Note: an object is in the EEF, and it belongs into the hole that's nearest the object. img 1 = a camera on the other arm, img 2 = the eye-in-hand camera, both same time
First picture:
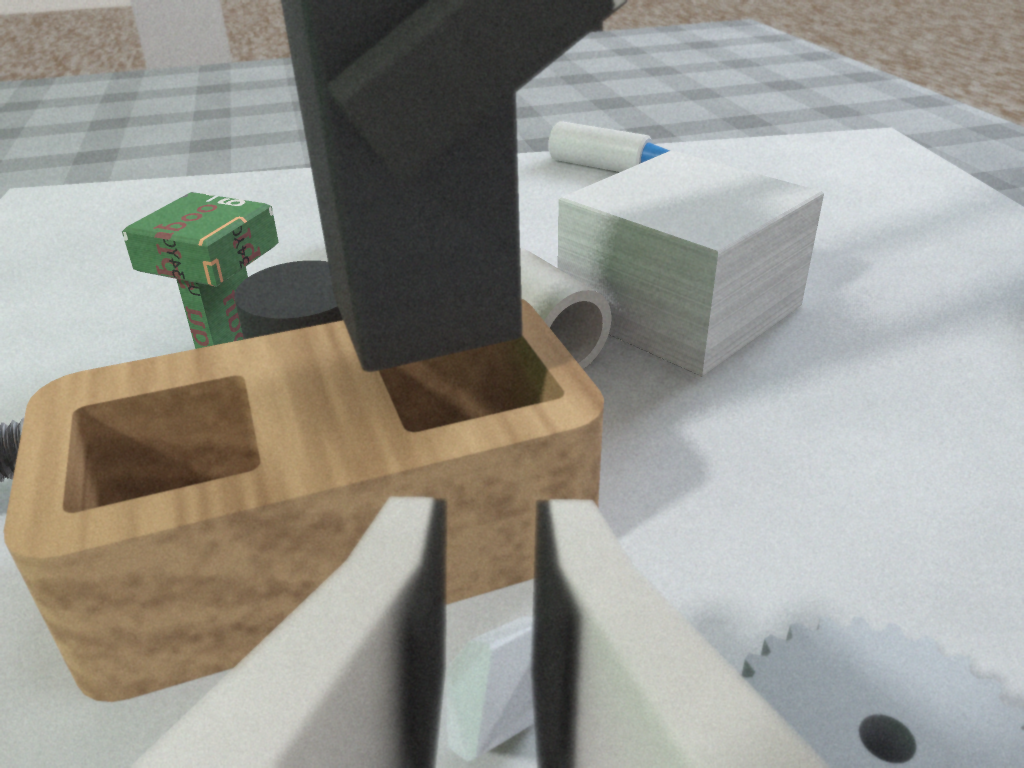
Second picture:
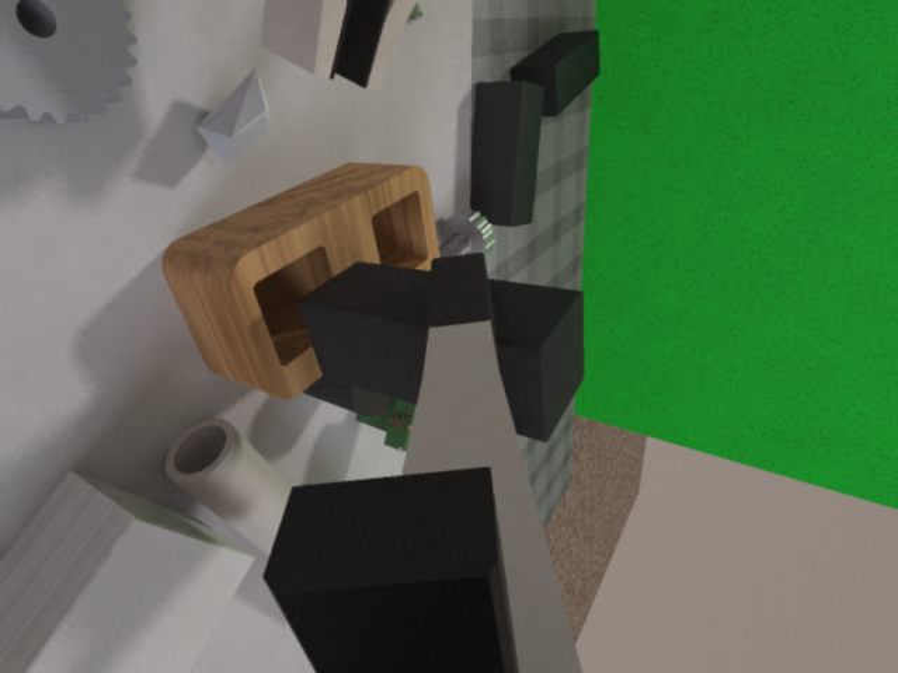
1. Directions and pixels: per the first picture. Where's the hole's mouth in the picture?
(463, 371)
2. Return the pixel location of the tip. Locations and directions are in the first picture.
(424, 314)
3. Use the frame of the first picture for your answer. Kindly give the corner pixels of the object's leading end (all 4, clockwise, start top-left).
(332, 293), (474, 264), (525, 337), (364, 373)
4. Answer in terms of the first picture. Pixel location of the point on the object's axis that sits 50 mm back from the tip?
(393, 26)
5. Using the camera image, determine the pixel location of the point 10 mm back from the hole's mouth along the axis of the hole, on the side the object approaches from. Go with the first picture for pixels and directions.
(460, 325)
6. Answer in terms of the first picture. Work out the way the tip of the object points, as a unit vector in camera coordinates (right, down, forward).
[0.03, 0.80, 0.59]
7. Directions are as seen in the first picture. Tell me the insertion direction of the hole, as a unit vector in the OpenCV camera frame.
[0.02, 0.82, 0.57]
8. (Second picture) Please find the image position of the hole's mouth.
(303, 305)
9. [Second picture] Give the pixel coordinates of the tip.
(342, 319)
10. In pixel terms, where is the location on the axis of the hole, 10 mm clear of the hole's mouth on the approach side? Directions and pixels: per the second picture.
(325, 311)
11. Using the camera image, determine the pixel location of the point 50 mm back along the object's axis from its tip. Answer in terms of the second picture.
(478, 347)
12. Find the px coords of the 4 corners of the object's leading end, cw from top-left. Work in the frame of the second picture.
(297, 301), (359, 259), (378, 333), (323, 380)
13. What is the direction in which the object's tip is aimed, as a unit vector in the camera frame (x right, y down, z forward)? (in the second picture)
[-0.85, -0.17, 0.50]
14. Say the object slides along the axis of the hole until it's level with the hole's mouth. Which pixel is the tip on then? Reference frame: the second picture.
(319, 313)
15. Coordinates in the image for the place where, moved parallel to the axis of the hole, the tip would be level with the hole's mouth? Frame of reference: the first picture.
(428, 361)
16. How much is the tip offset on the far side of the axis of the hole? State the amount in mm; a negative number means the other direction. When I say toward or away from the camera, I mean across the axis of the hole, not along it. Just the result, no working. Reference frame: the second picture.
8
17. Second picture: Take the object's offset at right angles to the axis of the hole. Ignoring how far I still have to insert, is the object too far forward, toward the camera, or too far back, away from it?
It's too far back.
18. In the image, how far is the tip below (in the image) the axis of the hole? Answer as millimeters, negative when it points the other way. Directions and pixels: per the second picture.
1
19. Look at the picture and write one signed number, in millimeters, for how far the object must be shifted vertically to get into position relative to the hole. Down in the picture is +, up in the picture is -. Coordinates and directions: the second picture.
-1 mm
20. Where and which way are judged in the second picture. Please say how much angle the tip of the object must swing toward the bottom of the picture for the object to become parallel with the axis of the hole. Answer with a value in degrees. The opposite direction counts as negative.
-2.0
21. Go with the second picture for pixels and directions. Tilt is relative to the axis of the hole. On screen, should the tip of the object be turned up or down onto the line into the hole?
up
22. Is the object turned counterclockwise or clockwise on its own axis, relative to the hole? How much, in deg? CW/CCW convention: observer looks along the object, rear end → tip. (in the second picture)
Clockwise, 0.2 degrees
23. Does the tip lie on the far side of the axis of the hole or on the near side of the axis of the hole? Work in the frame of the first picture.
Far side
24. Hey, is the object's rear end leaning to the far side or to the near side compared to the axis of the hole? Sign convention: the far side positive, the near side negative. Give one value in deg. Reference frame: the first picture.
-1.9
